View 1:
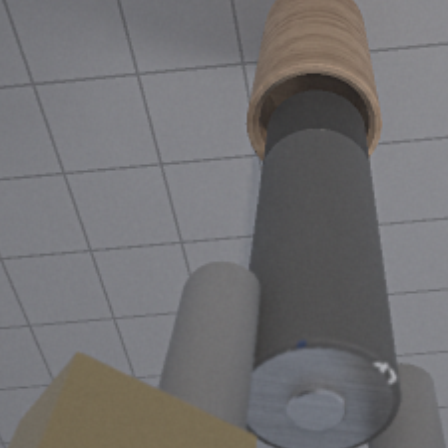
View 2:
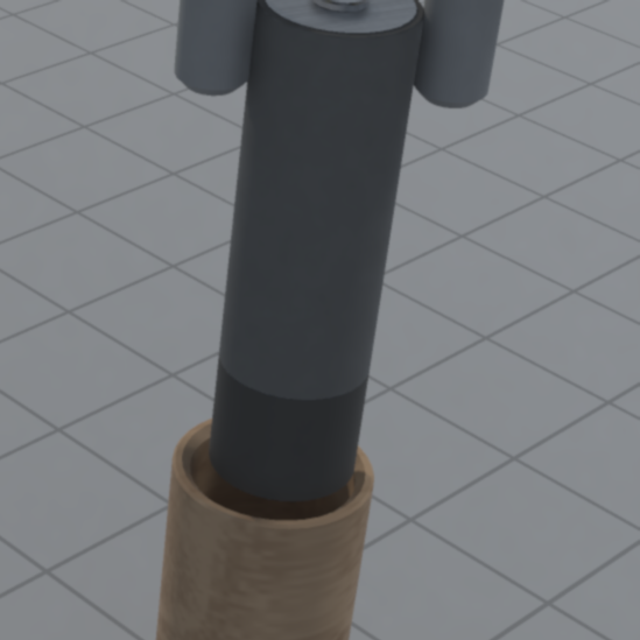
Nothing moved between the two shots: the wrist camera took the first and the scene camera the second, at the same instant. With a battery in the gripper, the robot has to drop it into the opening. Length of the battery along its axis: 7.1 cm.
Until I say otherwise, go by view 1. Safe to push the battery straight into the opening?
Yes. It's lined up and straight, so push it straight in.
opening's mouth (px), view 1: (314, 126)
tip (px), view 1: (316, 133)
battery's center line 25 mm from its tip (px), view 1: (316, 199)
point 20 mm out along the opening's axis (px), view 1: (314, 176)
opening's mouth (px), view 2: (273, 465)
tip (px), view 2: (281, 459)
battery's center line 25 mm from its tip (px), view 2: (300, 311)
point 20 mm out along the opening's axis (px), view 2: (288, 347)
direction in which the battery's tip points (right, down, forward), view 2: [-0.05, 0.83, 0.56]
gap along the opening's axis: 1.4 mm
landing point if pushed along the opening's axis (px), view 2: (280, 467)
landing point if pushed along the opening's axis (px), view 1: (316, 130)
